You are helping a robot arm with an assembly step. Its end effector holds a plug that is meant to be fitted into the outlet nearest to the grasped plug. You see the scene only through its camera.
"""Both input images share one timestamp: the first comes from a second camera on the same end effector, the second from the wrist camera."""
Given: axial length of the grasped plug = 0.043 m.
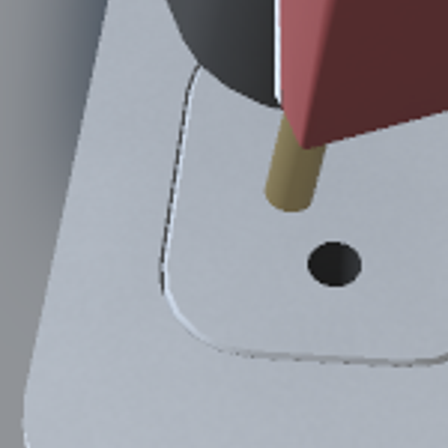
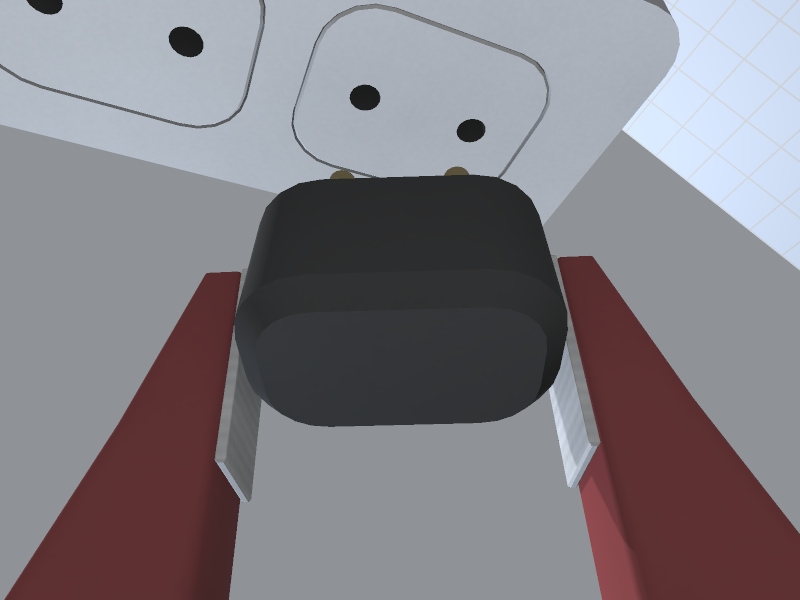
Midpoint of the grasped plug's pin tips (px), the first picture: x=253, y=121
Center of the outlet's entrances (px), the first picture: x=339, y=180
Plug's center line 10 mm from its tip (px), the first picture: x=272, y=40
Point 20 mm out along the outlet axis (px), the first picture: x=344, y=32
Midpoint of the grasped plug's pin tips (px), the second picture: x=399, y=178
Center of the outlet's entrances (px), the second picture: x=419, y=114
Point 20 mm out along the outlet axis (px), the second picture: x=426, y=201
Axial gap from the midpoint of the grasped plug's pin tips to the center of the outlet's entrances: 7 mm
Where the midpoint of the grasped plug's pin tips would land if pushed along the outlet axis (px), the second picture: x=398, y=150
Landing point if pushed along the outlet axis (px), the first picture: x=254, y=170

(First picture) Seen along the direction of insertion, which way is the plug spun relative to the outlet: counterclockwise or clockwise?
It's spun counterclockwise.

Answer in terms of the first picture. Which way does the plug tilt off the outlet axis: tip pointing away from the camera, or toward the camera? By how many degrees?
5 degrees toward

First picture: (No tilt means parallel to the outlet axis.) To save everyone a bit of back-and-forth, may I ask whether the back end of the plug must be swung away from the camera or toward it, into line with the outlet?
Toward

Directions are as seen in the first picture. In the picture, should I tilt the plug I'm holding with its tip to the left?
No

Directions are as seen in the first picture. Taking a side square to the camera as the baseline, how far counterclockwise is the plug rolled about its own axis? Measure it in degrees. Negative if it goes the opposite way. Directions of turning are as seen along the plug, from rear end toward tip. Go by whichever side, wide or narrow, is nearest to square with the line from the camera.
28

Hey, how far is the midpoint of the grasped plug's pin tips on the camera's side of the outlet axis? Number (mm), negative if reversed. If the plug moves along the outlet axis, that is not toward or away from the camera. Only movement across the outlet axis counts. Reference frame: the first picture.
-1

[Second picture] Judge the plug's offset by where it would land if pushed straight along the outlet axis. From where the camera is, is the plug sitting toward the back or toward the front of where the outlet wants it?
back

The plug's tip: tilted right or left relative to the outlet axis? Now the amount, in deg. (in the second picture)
1 degree right
